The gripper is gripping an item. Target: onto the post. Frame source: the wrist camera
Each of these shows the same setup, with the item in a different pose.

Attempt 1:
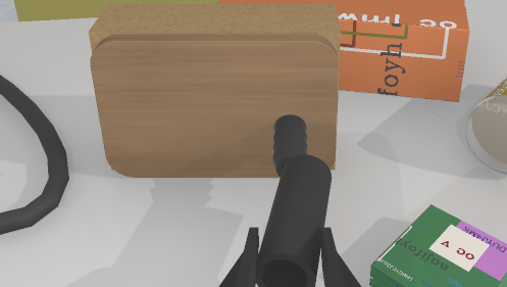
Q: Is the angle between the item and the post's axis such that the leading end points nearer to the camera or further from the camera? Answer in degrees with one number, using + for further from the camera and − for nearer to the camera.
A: 2
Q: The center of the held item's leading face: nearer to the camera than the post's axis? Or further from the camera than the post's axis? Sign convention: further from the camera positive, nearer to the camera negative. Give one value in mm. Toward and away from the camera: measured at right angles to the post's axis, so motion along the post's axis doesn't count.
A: 1.3
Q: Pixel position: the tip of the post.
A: x=290, y=169
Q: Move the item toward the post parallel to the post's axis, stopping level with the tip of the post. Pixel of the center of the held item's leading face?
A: x=306, y=172
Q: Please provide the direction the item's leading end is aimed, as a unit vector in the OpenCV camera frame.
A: [0.16, -0.40, 0.90]

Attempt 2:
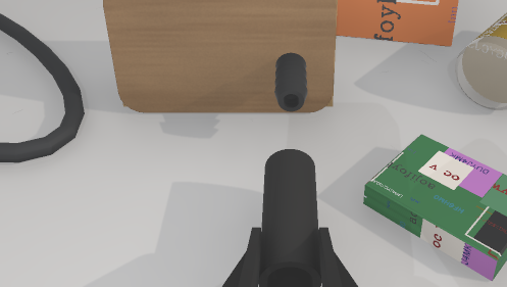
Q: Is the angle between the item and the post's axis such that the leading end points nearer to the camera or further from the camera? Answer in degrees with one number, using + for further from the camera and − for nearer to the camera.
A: 0
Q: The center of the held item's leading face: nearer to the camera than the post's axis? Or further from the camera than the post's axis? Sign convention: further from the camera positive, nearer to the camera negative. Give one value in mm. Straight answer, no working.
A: 8.6
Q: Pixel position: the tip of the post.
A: x=291, y=101
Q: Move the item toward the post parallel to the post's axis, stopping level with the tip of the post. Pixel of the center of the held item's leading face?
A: x=289, y=121
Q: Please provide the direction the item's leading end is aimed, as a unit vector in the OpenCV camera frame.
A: [0.00, -0.50, 0.87]

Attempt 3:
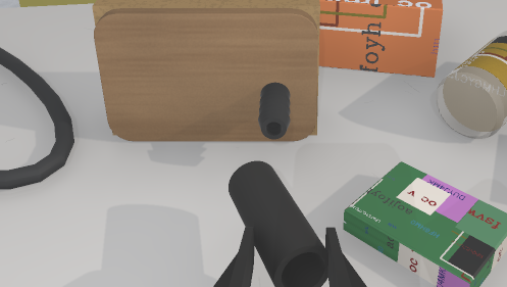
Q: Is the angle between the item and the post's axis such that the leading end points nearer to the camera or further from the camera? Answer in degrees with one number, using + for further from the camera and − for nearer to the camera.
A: 8
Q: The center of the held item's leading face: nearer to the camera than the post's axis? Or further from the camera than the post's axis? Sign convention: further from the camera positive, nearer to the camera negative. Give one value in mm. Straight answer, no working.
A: 2.7
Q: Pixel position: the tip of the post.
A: x=273, y=128
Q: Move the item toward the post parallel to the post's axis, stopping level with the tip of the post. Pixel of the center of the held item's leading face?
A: x=256, y=134
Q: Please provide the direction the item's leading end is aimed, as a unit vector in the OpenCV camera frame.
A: [-0.36, -0.32, 0.88]

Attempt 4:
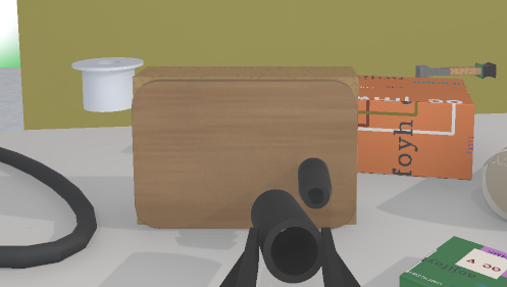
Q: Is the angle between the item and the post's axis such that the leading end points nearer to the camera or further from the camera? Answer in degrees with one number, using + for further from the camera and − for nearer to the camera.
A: 11
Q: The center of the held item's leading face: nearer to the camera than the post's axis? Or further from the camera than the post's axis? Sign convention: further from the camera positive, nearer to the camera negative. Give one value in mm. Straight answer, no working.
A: 2.8
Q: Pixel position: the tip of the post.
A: x=316, y=196
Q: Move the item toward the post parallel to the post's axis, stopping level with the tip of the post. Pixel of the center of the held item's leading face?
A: x=275, y=205
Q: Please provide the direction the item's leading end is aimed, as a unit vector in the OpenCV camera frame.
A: [-0.14, 0.07, 0.99]

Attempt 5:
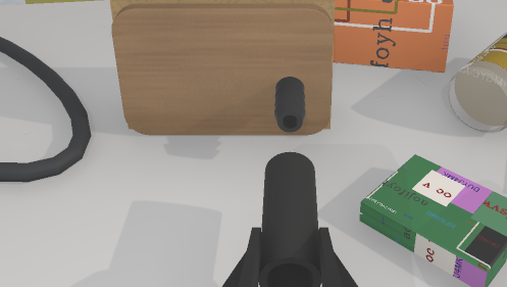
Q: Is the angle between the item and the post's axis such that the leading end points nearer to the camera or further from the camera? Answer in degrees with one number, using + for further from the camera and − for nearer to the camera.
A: 0
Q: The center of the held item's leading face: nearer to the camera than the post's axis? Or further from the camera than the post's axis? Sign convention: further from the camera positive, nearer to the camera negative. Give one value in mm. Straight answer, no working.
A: 0.0
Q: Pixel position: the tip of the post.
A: x=289, y=122
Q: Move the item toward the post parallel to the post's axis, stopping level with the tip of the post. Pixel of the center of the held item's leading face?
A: x=289, y=122
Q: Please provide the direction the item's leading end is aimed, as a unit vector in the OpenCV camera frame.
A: [0.00, -0.44, 0.90]

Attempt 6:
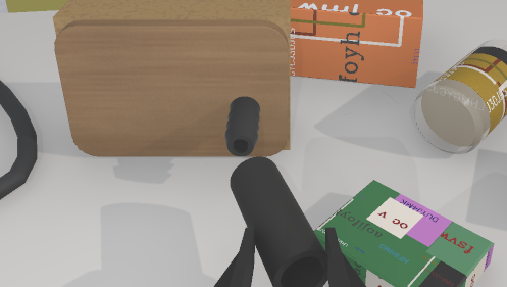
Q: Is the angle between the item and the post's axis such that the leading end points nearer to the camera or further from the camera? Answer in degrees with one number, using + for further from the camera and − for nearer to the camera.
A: 5
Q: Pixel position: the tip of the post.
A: x=240, y=146
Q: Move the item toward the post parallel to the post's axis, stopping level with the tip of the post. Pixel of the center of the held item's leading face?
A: x=256, y=146
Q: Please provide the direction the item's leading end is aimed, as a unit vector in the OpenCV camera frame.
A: [-0.34, -0.38, 0.86]

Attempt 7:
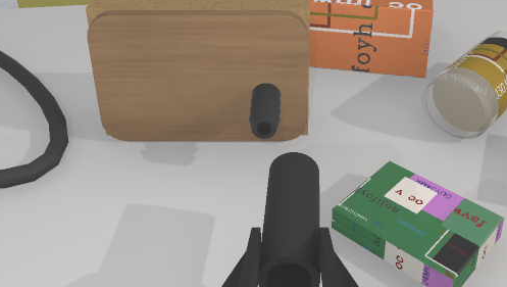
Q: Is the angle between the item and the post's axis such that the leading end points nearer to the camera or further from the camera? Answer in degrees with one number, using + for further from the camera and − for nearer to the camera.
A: 0
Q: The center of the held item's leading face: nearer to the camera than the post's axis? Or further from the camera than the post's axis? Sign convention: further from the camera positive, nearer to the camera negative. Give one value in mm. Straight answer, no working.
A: -2.6
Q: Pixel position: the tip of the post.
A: x=263, y=128
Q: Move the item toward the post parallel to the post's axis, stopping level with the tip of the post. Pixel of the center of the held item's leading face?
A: x=293, y=123
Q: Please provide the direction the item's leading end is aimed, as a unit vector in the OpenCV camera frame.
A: [0.04, -0.44, 0.90]

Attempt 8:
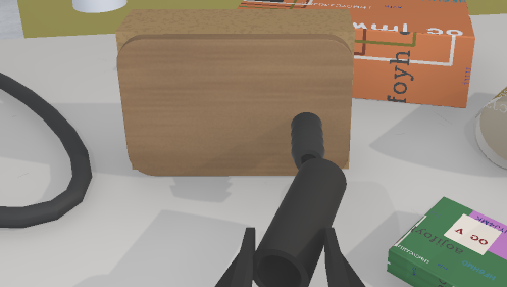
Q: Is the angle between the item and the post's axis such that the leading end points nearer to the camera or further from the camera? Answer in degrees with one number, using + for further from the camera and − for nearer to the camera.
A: 2
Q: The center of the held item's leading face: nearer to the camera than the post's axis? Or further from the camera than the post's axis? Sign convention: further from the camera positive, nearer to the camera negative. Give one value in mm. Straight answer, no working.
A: 0.4
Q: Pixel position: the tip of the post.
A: x=308, y=161
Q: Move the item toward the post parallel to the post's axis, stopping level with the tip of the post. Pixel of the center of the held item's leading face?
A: x=320, y=161
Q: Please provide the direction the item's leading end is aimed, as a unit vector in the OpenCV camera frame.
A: [0.31, -0.36, 0.88]
